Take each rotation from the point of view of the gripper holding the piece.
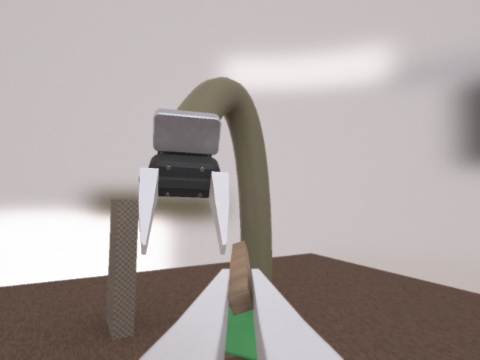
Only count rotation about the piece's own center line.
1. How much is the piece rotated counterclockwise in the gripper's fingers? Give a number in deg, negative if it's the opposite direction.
+18
